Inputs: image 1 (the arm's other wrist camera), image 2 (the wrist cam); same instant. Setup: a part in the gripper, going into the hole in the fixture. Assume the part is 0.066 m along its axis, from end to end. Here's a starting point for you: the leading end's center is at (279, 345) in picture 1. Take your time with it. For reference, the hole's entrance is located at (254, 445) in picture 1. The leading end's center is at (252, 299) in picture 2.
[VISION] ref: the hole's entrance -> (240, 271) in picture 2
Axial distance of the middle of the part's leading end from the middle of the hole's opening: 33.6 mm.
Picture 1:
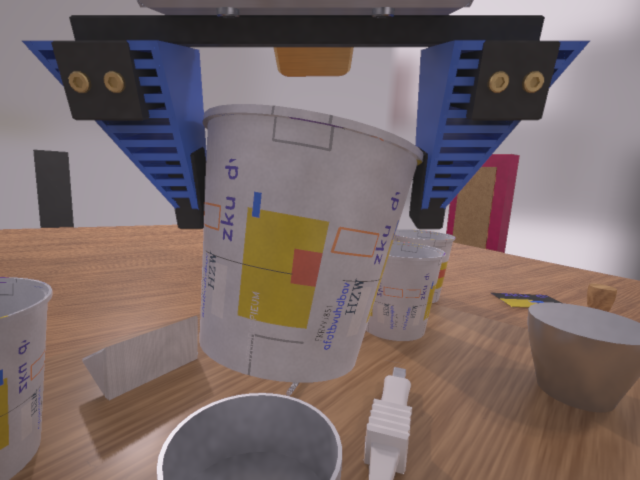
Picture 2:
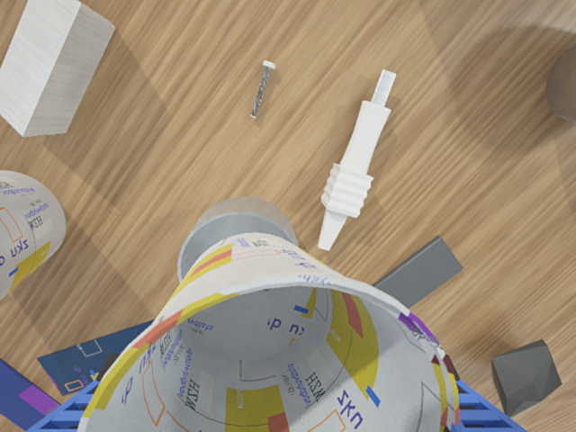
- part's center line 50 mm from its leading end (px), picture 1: (305, 194)
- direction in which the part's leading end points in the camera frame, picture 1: [-0.18, 0.98, 0.07]
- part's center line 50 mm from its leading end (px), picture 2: (272, 394)
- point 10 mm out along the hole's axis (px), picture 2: (239, 281)
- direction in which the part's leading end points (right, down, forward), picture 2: [-0.19, -0.17, 0.97]
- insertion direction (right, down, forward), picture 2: [-0.07, -0.29, 0.96]
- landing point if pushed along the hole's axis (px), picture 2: (255, 261)
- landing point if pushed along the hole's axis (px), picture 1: (276, 435)
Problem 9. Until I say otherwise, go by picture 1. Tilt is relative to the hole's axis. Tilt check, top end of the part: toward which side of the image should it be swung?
Left
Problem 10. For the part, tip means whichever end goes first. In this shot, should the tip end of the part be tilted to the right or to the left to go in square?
It should be tilted to the right.
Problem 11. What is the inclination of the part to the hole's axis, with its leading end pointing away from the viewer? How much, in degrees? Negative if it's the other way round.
-5.5
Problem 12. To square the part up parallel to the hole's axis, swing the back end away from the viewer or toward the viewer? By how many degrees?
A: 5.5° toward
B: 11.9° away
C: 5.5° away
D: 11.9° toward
A
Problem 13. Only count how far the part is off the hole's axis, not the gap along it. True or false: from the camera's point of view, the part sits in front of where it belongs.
False
